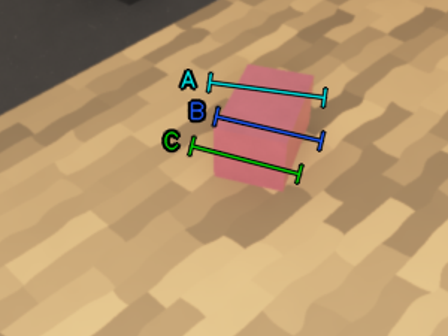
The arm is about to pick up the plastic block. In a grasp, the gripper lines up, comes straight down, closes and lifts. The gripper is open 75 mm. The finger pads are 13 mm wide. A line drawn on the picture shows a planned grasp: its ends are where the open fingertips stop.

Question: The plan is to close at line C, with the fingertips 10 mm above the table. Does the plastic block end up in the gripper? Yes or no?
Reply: Yes
